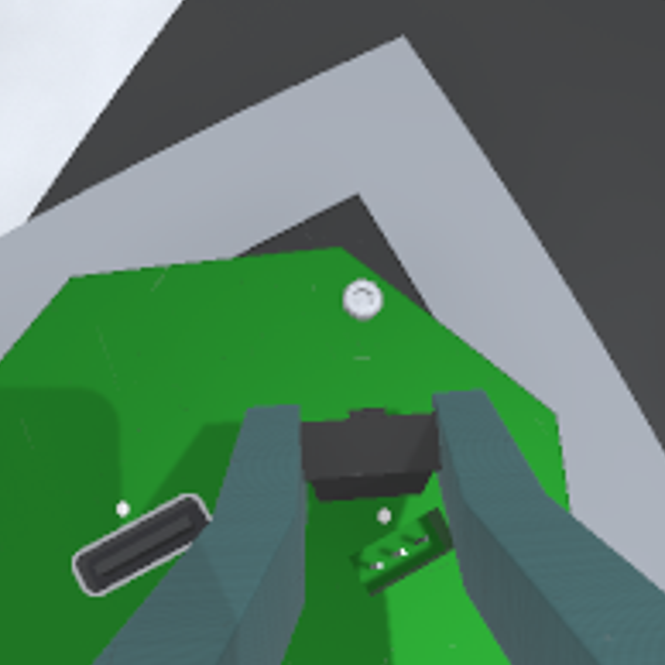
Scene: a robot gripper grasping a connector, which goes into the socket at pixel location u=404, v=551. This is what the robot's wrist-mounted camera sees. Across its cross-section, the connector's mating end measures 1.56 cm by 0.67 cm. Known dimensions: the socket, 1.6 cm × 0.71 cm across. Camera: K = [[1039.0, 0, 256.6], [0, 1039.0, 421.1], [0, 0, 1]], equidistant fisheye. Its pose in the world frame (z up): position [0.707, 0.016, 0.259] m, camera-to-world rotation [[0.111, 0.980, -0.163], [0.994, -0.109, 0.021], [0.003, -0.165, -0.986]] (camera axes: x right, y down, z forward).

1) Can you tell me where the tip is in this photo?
(368, 476)

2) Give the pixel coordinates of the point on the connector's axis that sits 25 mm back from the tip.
(369, 451)

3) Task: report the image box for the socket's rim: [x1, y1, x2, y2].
[348, 506, 459, 597]

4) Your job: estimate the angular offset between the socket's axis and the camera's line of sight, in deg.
8.6 deg

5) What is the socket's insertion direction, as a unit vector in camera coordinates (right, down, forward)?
[0.00, 0.16, 0.99]

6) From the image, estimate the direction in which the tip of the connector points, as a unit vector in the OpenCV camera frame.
[0.10, 0.18, 0.98]

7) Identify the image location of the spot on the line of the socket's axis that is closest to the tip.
(408, 550)

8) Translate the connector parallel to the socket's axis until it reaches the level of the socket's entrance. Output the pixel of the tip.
(365, 479)

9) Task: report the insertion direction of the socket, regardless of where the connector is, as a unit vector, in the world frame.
[0.00, 0.00, -1.00]

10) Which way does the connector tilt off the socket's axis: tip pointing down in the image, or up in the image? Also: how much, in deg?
Down, 1.1 deg

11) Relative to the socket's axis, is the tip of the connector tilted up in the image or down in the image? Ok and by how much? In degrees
Down, 1.1 deg

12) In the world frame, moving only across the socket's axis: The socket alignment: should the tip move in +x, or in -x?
+x

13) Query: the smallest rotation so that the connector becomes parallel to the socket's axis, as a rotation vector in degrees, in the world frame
[-6, 2, 0]

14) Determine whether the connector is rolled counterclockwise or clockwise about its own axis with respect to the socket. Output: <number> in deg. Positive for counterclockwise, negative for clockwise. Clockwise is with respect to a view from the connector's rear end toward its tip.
-25.4

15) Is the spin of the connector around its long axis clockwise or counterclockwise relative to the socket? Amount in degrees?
Clockwise, 25.4 deg

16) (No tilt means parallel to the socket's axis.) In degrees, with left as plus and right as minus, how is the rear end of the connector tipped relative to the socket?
+5.8°

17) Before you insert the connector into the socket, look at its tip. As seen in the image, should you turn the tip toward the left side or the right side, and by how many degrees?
The left side, 5.8 degrees

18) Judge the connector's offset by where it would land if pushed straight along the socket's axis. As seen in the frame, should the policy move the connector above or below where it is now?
Below

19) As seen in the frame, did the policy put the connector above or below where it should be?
Above
